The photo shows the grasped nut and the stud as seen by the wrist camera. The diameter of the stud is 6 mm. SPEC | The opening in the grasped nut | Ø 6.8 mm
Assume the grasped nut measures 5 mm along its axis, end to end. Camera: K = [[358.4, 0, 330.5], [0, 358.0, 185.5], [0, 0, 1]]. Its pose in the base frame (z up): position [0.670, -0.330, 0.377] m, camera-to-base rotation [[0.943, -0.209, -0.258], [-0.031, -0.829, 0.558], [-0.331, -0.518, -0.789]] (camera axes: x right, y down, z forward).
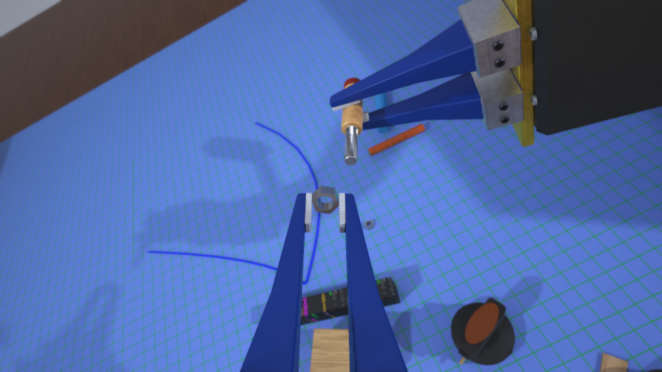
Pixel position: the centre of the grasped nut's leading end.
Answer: x=325, y=196

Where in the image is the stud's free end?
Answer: x=350, y=161

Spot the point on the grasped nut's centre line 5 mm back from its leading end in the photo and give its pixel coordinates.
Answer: x=325, y=203

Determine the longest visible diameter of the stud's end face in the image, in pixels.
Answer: 13

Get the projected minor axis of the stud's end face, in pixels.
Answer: 9

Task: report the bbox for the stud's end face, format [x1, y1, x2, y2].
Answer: [344, 156, 356, 165]

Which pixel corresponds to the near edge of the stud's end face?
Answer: x=351, y=156

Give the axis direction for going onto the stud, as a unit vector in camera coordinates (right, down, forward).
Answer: [0.06, -0.77, 0.64]

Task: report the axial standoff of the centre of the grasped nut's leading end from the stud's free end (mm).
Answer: 25.0

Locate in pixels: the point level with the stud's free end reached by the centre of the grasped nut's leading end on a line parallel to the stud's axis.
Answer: x=329, y=152

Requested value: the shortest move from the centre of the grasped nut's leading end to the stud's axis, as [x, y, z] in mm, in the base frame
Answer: [7.4, -1.4, -8.0]

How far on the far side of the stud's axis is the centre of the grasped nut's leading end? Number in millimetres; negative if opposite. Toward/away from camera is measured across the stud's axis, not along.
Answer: -4.9

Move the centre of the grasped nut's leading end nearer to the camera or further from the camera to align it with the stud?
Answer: further

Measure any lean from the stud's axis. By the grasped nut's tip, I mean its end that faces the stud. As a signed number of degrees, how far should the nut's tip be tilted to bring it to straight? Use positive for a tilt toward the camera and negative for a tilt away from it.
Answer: +17.2°

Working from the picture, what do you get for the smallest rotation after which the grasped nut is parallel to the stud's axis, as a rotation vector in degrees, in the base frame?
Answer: [15, -2, -9]

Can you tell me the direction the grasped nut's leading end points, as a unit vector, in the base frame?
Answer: [-0.11, 0.92, -0.37]

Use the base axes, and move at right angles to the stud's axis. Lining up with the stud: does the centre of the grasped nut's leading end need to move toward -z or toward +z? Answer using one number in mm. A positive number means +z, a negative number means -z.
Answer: -8.0

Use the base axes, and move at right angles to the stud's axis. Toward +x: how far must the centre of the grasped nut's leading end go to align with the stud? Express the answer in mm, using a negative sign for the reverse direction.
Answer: 7.4
